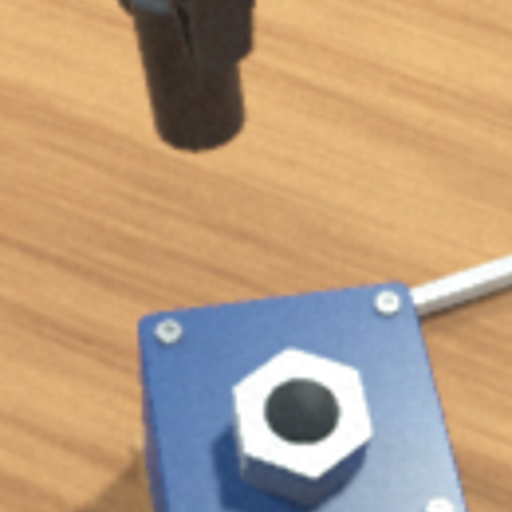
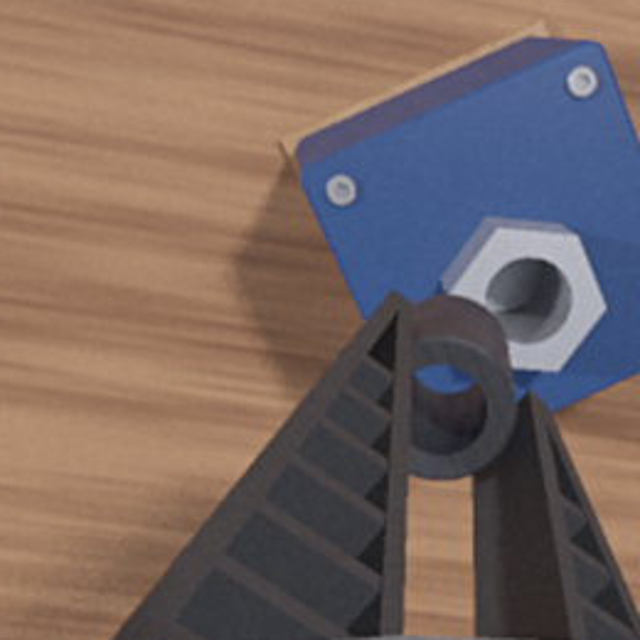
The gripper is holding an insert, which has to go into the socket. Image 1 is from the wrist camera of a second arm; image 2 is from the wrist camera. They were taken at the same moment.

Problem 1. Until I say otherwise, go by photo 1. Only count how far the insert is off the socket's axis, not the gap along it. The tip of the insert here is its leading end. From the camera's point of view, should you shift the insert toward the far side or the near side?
The near side

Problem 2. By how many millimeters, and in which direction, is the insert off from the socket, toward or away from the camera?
11 mm away from the camera

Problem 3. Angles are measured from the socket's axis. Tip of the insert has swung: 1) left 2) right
2

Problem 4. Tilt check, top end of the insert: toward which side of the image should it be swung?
Right
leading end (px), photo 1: (200, 118)
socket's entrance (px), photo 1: (302, 411)
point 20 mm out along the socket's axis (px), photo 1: (309, 352)
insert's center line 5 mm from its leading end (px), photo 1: (195, 94)
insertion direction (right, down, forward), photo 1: [0.02, 0.53, 0.85]
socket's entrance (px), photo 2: (528, 300)
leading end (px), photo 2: (448, 355)
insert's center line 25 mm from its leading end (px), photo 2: (442, 406)
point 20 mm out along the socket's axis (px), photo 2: (553, 329)
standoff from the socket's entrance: 64 mm
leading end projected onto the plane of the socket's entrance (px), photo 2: (396, 254)
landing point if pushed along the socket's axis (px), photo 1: (198, 348)
